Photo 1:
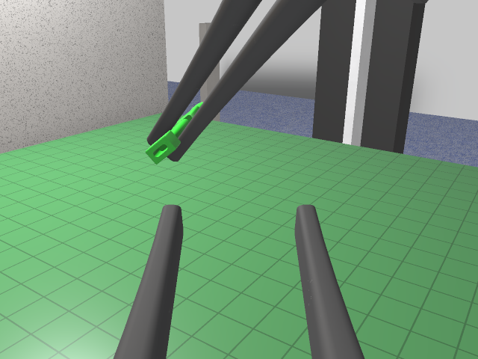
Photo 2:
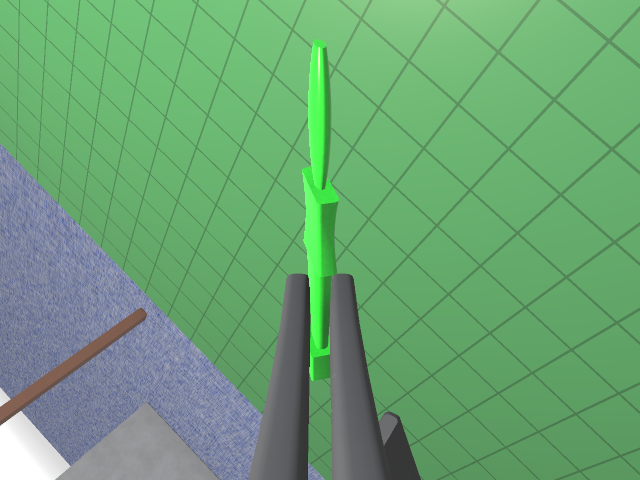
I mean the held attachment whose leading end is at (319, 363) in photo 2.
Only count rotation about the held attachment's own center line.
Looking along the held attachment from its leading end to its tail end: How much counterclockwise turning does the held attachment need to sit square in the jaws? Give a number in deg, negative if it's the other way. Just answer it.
+14
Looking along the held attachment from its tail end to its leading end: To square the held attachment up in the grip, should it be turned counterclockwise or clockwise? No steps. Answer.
clockwise
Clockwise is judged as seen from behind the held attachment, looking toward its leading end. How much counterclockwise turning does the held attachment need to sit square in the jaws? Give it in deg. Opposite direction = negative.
-14
